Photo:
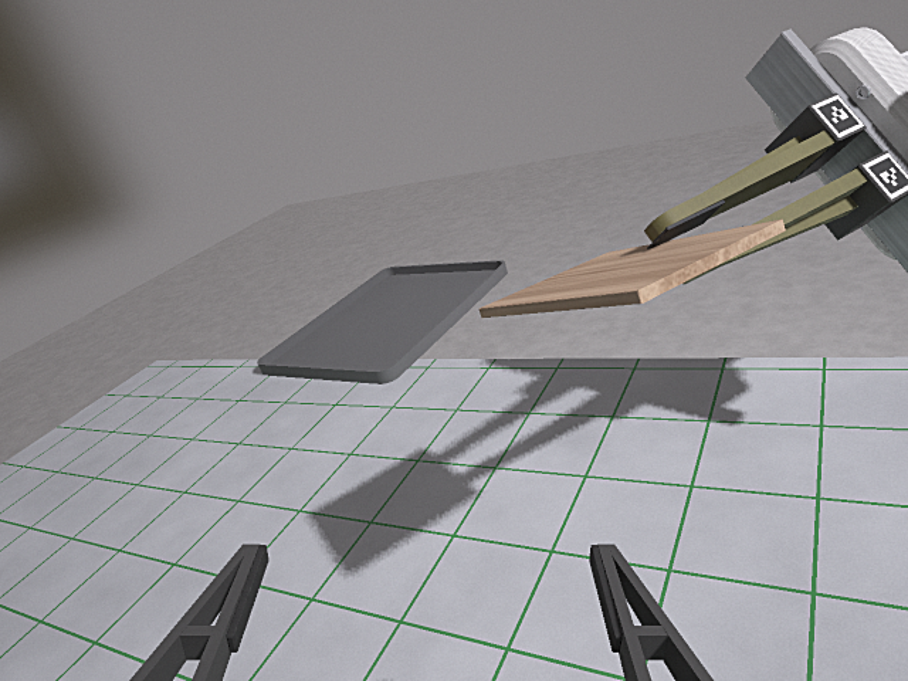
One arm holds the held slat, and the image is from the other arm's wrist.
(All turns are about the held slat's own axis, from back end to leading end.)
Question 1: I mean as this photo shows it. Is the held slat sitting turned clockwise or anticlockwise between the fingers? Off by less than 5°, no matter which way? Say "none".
clockwise
